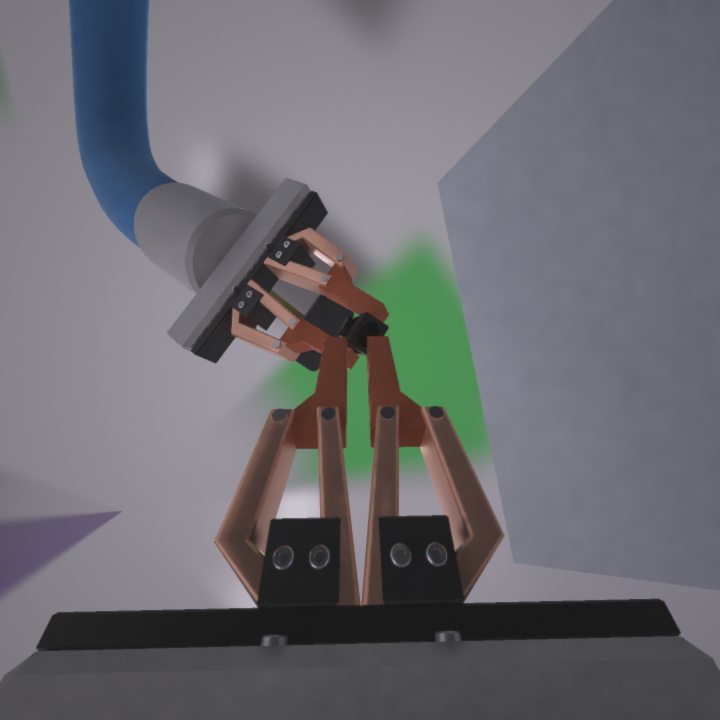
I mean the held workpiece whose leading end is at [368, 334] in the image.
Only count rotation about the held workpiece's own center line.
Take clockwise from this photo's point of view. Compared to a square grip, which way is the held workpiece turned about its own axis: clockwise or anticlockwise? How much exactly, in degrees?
4 degrees anticlockwise
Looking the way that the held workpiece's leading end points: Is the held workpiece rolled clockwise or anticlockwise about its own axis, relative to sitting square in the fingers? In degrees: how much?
4 degrees clockwise
